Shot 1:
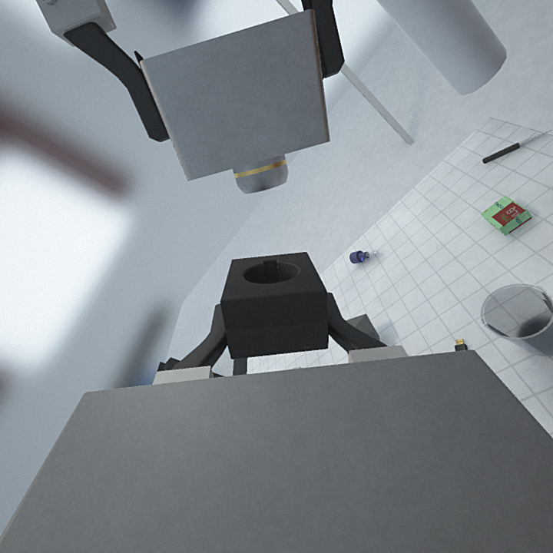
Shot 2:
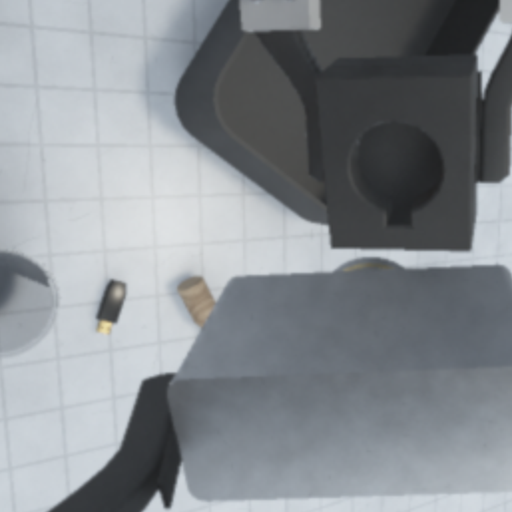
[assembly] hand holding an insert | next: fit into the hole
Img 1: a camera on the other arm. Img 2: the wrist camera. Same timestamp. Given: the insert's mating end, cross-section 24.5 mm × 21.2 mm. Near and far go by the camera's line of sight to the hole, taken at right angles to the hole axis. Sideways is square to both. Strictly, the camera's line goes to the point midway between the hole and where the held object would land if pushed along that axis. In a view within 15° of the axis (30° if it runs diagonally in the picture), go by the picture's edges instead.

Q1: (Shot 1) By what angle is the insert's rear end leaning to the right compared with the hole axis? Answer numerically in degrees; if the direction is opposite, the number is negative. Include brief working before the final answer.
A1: Tip at (265, 187)
30 mm back along its center line: (243, 103)
If it were straight, that would be at (256, 101)
The difference has a component of 13.4 px to the left
At about 2.76 px/mm, that's 13.4 / 2.76 = 4.9 mm
Its rear end leans asin(4.9 / 30) = 9° that way, so its tip points to the right
=> -9
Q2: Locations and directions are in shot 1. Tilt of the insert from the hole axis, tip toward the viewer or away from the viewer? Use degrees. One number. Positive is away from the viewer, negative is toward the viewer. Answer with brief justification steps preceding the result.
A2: Tip at (265, 187)
30 mm back along its center line: (243, 103)
If it were straight, that would be at (256, 101)
The difference has a component of 0.6 px toward the viewer
At about 0.54 px/mm, that's 0.6 / 0.54 = 1.1 mm
Its rear end leans asin(1.1 / 30) = 2° that way, so its tip points away from the viewer
=> 2
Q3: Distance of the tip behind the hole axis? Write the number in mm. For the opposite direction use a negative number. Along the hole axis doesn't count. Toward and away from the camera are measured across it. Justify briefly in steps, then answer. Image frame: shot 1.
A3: Shot 1: tip at (265, 187), hole at (271, 271)
Shot 2: tip at (371, 297), hole at (395, 169)
Let g be the gap along the axis, d the offset away from shot 1's camera, and s the offset to the right in shot 1
s ≈ 1.0 mm
In shot 1 it looks 34.3 mm out along the axis: 0.93 g + 0.36 d = 34.3
In shot 2 it looks 25.5 mm out along the axis: 0.35 g + 0.84 d + 0.42 s = 25.5
Solving: g = 30.2 mm, d = 17.3 mm
=> 17.3
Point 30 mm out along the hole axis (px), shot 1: (262, 191)
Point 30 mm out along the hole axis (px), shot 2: (371, 218)
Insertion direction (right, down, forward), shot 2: [0.18, -0.48, 0.86]
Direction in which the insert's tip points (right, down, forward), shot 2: [0.02, -0.45, 0.89]
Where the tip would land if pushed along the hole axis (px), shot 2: (394, 238)
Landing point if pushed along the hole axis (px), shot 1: (272, 257)
